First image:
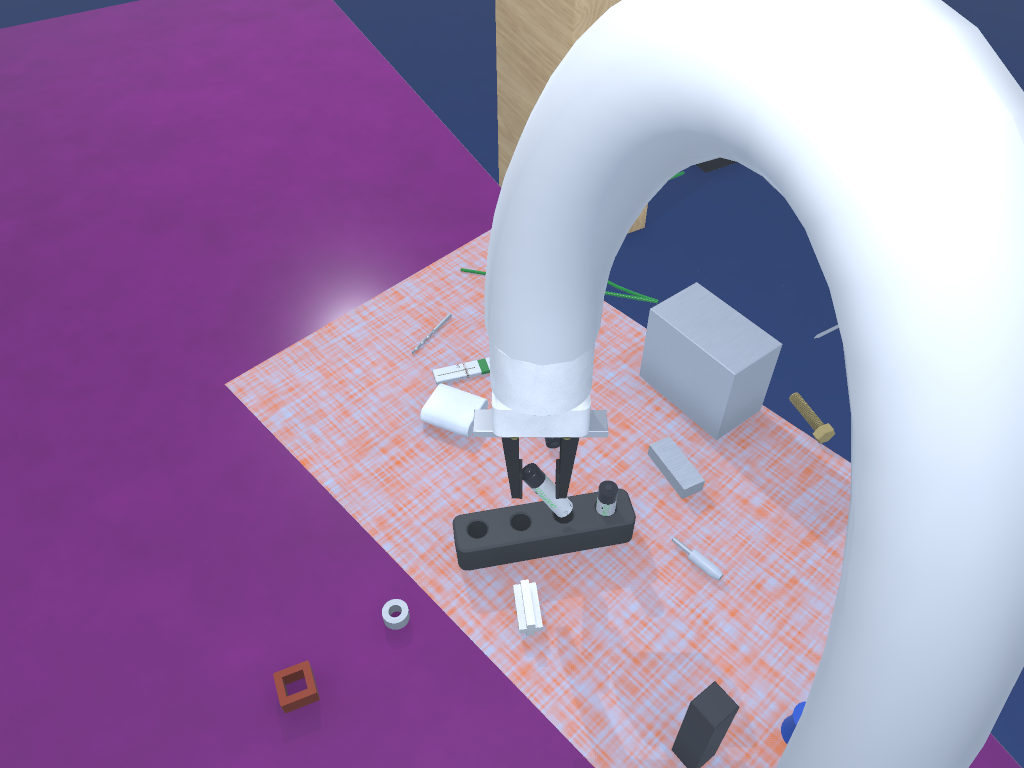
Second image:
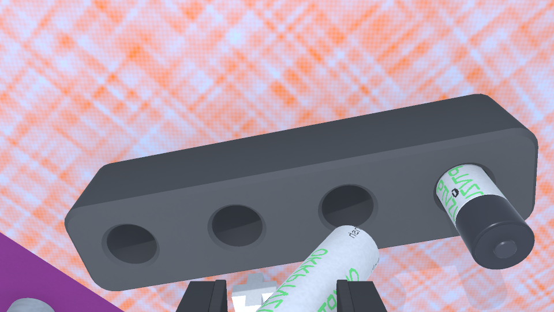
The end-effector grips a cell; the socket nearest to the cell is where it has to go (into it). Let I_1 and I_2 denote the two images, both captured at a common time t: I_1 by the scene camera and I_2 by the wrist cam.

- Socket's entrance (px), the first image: (563, 514)
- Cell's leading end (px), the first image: (564, 509)
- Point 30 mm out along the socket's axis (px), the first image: (565, 491)
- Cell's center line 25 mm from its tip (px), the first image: (547, 490)
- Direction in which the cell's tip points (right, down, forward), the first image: [0.54, 0.62, 0.57]
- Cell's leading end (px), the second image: (353, 249)
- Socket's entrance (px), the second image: (348, 209)
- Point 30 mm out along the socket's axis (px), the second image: (366, 285)
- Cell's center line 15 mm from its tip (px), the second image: (328, 280)
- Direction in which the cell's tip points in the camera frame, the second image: [0.53, -0.32, 0.78]
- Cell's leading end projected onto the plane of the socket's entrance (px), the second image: (347, 220)
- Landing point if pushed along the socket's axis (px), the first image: (563, 518)
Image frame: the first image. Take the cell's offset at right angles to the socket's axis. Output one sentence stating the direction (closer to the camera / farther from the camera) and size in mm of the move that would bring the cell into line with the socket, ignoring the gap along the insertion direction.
Move it 3.9 mm farther from the camera.
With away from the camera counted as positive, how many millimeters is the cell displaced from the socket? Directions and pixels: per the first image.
-3.9 mm
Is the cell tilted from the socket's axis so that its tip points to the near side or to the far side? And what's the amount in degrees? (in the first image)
Near side, 1.4°
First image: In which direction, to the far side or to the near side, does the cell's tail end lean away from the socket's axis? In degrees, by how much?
Far side, 1.4°
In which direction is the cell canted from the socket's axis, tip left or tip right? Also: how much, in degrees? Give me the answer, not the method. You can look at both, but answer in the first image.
Right, 32.8°
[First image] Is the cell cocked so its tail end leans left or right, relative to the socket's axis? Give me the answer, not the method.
Left
